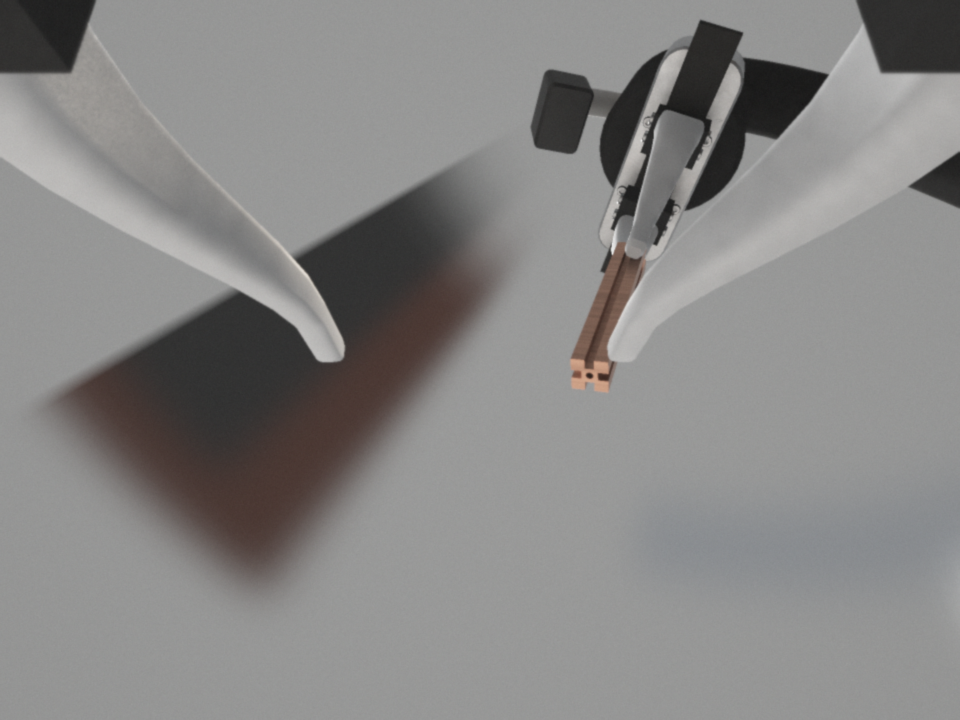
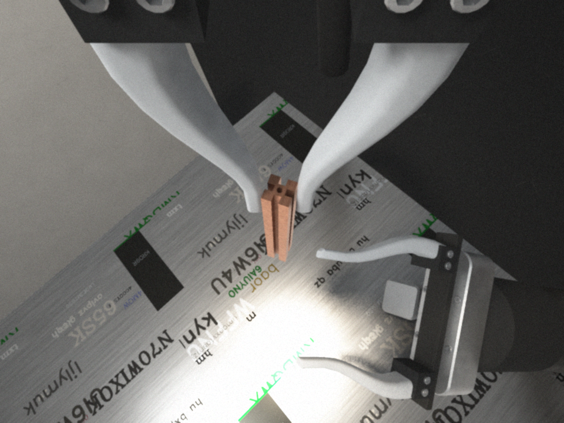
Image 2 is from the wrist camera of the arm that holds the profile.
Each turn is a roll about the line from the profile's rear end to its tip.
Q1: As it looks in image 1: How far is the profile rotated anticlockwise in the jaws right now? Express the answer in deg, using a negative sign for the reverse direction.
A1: 20

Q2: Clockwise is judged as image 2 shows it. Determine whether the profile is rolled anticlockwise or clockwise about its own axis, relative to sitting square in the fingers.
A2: clockwise

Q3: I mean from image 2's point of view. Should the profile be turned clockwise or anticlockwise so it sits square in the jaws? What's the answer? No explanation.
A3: anticlockwise

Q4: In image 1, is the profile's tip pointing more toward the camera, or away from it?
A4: toward
